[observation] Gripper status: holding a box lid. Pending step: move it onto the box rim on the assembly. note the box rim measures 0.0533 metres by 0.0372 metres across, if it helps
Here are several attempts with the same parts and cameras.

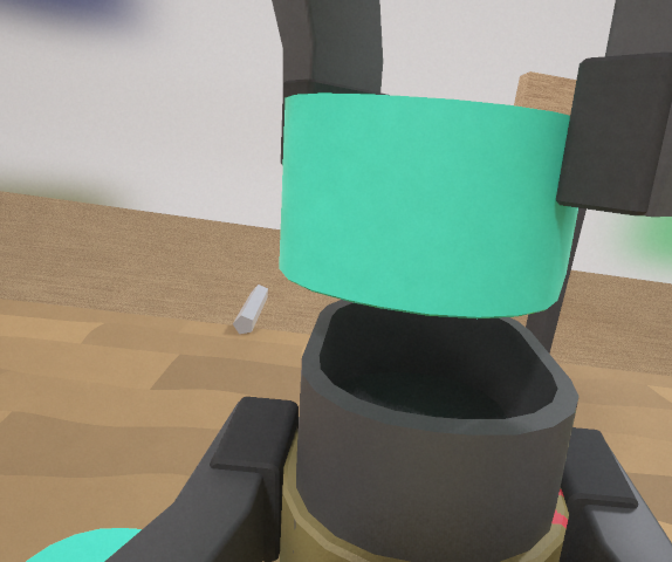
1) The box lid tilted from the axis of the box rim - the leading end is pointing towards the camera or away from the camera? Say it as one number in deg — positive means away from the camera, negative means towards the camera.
0
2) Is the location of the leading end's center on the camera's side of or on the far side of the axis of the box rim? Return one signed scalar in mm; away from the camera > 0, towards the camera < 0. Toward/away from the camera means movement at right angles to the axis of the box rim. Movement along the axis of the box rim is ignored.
8
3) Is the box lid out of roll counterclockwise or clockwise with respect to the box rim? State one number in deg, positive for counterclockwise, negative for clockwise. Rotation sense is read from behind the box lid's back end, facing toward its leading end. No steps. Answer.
-23
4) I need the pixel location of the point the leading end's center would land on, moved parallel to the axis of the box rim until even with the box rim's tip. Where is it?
[428, 326]
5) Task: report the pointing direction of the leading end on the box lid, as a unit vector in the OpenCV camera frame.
[-0.09, 0.96, 0.26]

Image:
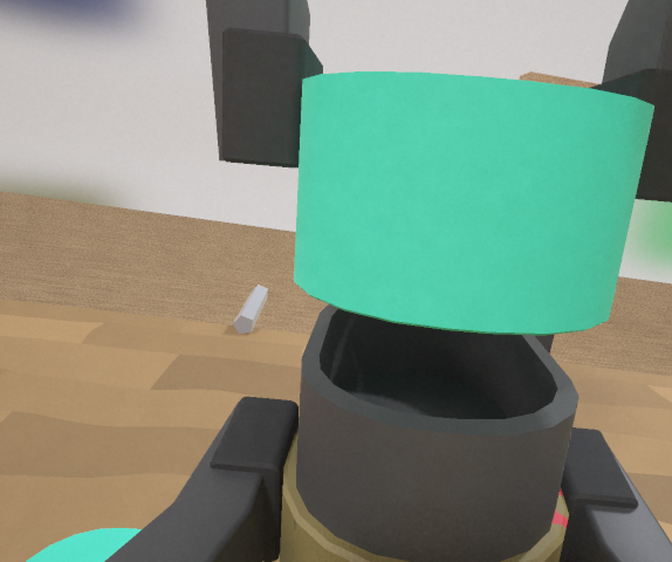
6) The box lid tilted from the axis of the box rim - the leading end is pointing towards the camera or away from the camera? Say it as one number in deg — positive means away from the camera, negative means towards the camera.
0
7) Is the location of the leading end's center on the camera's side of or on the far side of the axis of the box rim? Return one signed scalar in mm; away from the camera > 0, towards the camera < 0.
0
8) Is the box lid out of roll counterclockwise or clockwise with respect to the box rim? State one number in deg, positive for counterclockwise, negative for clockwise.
0
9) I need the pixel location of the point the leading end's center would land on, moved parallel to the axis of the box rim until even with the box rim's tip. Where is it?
[430, 342]
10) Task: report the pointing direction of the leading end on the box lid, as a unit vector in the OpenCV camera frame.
[-0.09, 0.96, 0.26]

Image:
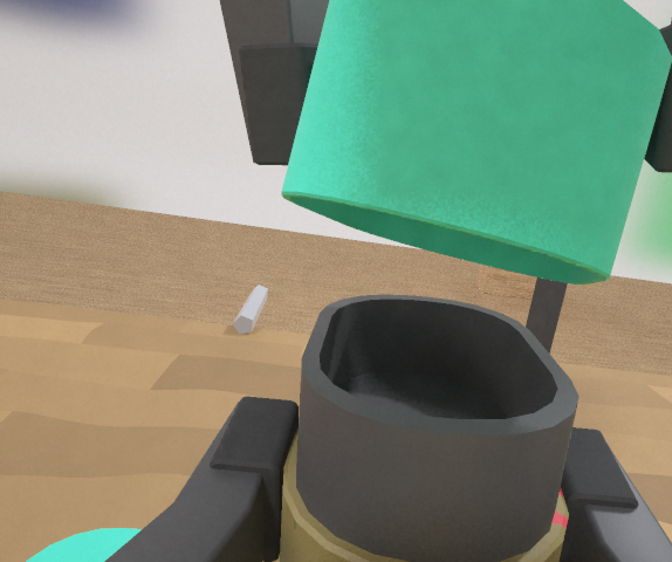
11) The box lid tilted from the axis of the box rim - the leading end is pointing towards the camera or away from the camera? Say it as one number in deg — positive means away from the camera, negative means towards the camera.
-13
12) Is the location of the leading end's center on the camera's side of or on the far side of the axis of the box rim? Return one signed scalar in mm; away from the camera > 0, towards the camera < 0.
-3
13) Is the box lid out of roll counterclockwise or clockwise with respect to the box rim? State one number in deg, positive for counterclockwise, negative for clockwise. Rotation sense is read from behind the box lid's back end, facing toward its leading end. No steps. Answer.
-18
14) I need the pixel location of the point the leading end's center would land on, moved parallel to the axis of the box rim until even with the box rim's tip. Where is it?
[436, 349]
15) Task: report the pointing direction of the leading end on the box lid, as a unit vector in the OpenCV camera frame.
[-0.26, 0.97, 0.05]

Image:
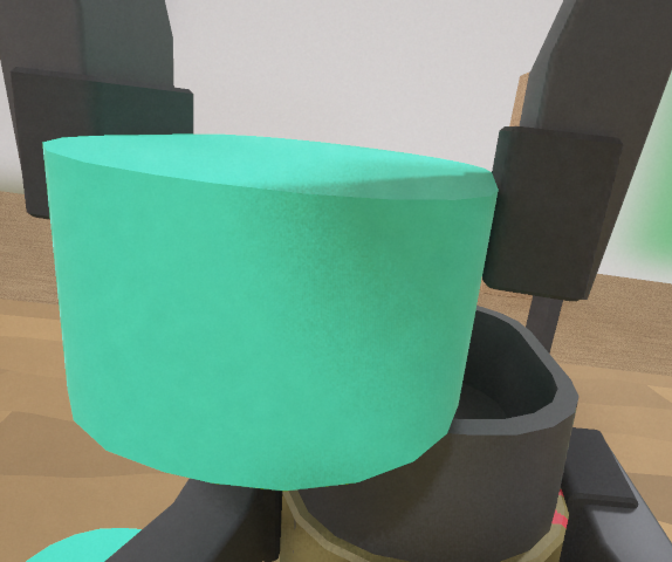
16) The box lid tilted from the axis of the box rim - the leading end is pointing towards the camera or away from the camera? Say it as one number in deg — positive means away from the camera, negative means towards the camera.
4
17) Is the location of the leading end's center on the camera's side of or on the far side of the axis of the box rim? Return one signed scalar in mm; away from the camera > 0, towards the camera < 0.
-13
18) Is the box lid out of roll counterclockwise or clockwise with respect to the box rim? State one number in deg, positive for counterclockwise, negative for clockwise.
-10
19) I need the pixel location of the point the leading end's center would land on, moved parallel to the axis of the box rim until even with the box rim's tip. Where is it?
[303, 365]
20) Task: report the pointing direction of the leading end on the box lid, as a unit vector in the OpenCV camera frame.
[-0.11, 0.94, 0.32]

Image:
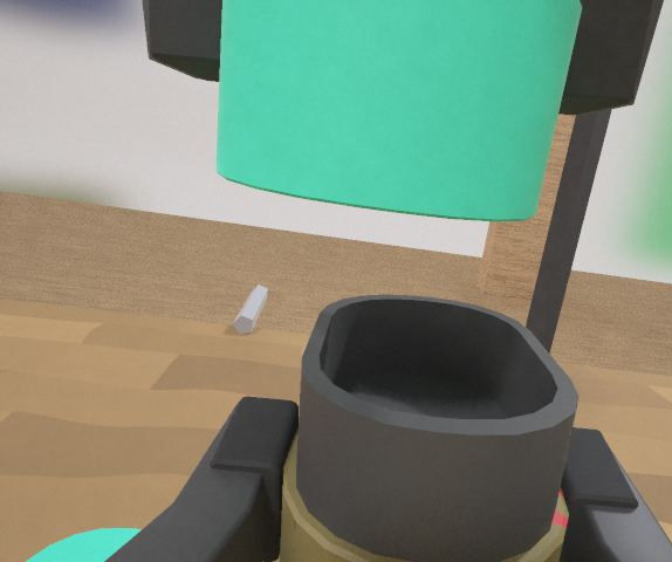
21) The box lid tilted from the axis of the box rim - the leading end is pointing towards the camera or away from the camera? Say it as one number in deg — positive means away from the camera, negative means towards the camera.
2
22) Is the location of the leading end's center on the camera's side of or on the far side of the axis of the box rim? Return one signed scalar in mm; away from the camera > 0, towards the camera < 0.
2
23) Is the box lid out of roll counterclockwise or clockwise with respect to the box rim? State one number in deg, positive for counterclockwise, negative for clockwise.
0
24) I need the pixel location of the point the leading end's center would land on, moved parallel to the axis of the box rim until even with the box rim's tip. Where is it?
[366, 331]
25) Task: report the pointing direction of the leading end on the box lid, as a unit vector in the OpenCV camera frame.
[-0.14, 0.95, 0.29]

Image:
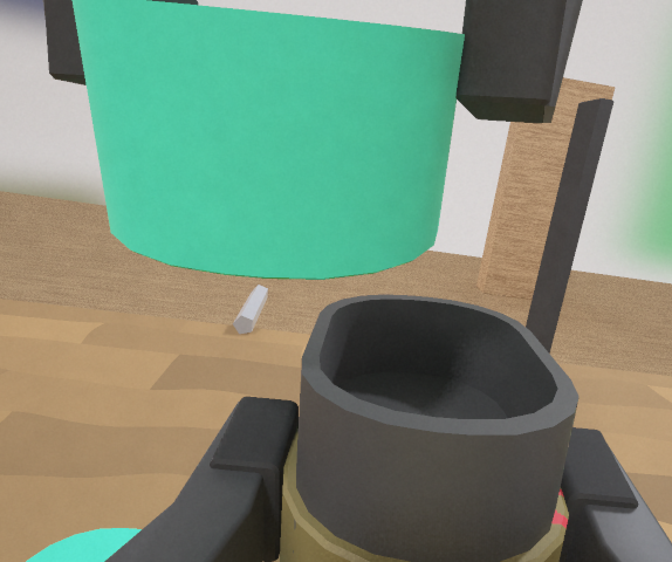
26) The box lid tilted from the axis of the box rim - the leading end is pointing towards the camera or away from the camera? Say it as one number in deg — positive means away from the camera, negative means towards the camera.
12
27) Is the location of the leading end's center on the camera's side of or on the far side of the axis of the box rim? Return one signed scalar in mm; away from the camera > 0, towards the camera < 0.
1
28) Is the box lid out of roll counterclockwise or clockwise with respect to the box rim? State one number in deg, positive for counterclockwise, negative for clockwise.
0
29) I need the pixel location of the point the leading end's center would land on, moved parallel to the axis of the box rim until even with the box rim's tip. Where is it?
[291, 328]
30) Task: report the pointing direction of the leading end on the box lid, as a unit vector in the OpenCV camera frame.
[-0.09, 0.89, 0.45]

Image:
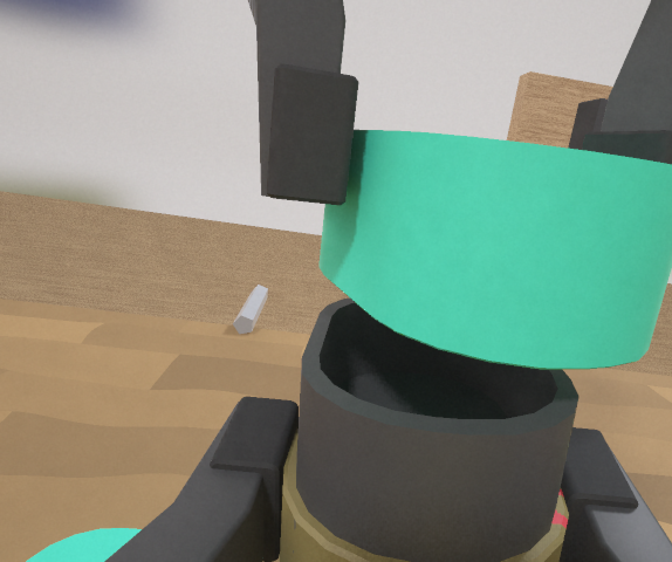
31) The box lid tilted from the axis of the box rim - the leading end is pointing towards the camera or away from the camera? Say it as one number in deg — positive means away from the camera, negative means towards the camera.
0
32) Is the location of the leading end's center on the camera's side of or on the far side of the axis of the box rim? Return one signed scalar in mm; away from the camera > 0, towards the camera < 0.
5
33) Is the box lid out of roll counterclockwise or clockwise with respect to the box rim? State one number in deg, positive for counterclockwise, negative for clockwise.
24
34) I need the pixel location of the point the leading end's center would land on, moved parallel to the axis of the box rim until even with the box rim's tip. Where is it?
[456, 335]
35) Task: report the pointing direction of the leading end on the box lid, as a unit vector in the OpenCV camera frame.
[-0.13, 0.96, 0.25]

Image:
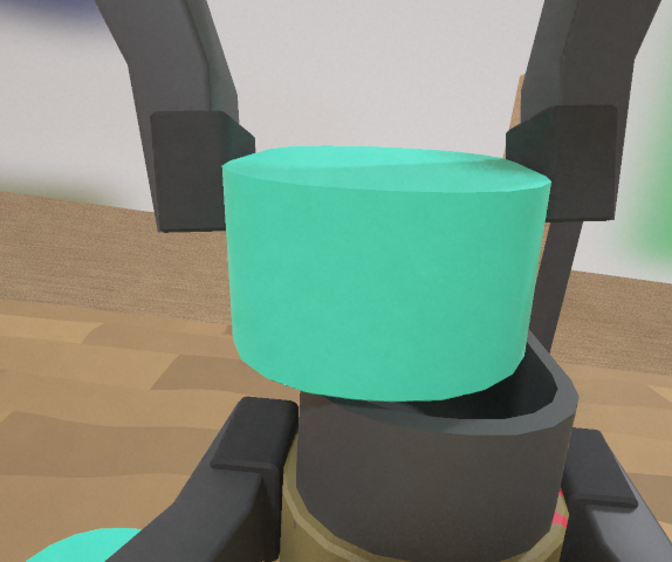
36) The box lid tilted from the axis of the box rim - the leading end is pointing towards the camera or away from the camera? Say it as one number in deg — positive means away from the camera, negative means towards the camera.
5
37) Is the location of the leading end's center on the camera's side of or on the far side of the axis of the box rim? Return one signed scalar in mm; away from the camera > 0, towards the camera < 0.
3
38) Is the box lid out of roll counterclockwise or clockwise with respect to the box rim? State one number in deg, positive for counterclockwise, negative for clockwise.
-1
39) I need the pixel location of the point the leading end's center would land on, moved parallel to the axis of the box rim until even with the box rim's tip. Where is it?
[379, 329]
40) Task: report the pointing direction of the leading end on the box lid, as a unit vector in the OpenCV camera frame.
[-0.04, 0.94, 0.34]
